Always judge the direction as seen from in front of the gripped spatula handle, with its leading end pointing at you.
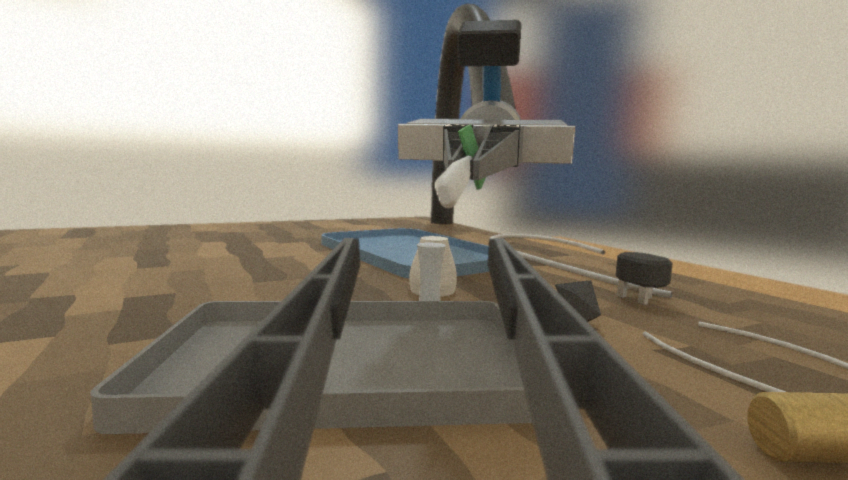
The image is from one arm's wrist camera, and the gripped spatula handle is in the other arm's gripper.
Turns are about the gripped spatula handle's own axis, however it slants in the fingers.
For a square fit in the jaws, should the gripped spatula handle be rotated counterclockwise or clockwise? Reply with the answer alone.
clockwise
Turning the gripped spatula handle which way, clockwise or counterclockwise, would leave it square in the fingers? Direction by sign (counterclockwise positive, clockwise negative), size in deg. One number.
-19
